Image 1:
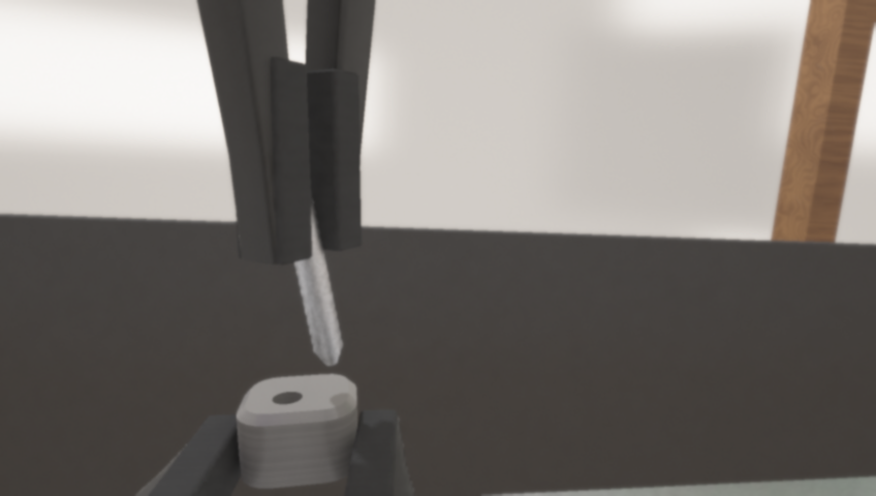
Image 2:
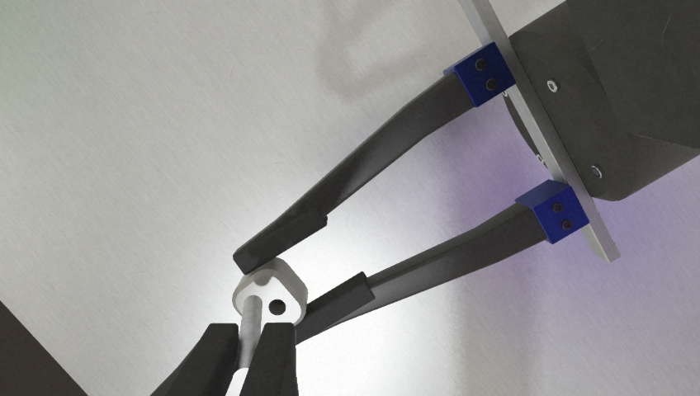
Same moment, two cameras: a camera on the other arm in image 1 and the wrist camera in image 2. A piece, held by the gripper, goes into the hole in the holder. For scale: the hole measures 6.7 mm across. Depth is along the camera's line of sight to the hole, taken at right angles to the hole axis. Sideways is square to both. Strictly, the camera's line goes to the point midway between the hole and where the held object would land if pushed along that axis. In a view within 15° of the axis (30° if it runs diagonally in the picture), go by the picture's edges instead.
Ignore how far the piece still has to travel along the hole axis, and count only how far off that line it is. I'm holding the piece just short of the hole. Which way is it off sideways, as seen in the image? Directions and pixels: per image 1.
Right.
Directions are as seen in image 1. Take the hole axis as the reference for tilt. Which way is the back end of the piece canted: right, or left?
It's canted left.
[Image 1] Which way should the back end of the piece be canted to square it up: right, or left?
It should be canted right.
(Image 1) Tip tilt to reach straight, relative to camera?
2° toward the camera.
